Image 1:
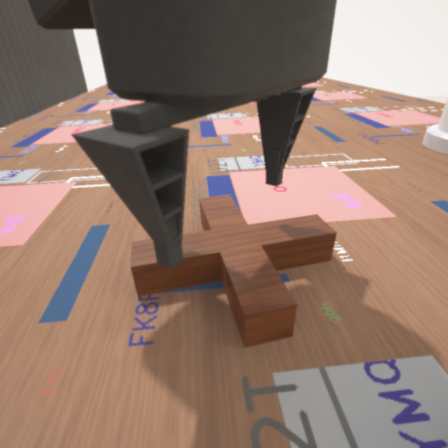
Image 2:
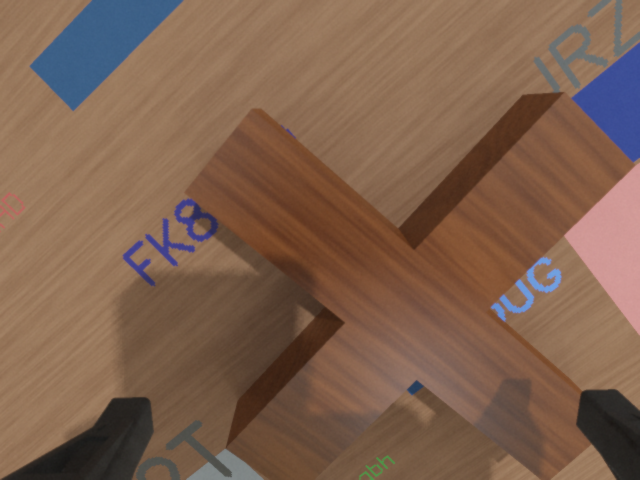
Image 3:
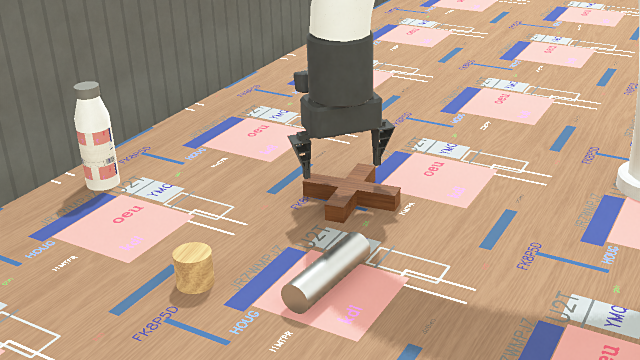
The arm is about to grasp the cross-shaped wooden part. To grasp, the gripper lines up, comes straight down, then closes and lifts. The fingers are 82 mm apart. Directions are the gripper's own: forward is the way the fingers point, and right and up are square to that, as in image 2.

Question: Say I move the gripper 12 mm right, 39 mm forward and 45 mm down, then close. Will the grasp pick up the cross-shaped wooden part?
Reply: No.
